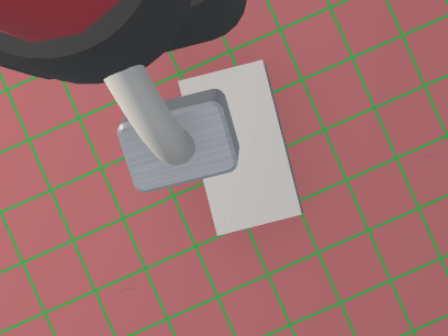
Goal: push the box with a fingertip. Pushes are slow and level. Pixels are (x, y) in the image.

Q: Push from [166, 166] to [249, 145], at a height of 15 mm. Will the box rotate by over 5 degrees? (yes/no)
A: no

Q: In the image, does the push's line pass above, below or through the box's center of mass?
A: Through it

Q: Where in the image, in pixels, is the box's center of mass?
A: [242, 148]

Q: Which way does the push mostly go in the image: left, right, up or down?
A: right
